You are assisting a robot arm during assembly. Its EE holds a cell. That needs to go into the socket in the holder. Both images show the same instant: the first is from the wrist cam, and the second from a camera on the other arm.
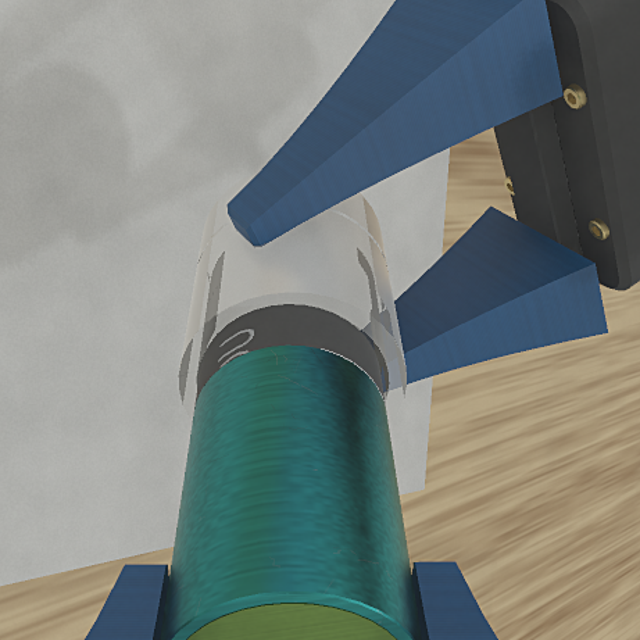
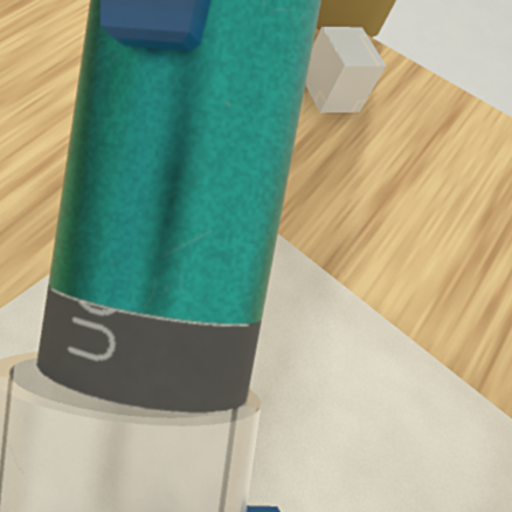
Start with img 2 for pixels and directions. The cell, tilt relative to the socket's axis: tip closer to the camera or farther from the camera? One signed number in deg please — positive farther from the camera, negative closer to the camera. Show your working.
If it were straight, the cell would be seen about 76° from end-on
It's seen about 76° from end-on
Its back end leans 76 - 76 = 0°
Answer: 0
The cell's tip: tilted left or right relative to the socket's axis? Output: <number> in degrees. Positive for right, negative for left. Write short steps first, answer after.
Tip at (141, 379)
30 mm back along its center line: (173, 186)
If it were straight, that would be at (164, 185)
The difference has a component of 8.6 px right
At about 6.62 px/mm, that's 8.6 / 6.62 = 1.3 mm
Its back end leans asin(1.3 / 30) = 2° that way, so its tip points left
Answer: -2
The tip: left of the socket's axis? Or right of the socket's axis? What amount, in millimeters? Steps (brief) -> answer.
Tip at (141, 379), socket at (124, 381)
Gap along the axis ≈ 0.8 mm
Pushed straight in, it lands at (140, 384)
Its miss has a component of 16.6 px right
Scale that way ≈ 6.4 px/mm
Offset = 16.6 / 6.4 = 2.6 mm
Answer: Right, 2.6 mm
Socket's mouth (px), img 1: (293, 386)
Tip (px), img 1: (290, 378)
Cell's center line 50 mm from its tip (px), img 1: (290, 607)
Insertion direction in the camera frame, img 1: [-0.02, -0.57, 0.82]
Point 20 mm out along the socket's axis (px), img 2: (139, 254)
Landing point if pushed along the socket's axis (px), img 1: (290, 375)
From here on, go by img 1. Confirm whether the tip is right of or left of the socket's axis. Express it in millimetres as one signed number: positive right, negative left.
-0.5
